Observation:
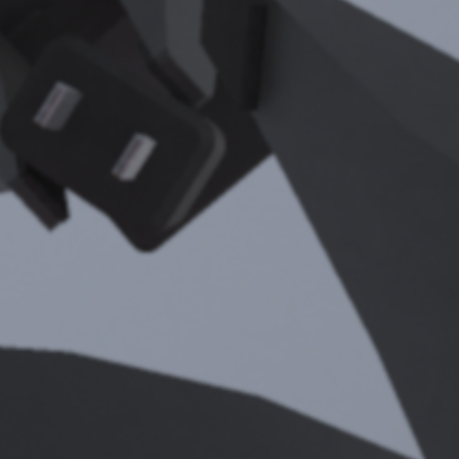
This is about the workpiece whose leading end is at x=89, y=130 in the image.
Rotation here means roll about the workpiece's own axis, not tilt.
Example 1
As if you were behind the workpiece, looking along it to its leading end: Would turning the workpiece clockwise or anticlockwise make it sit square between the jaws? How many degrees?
Anticlockwise, 17°
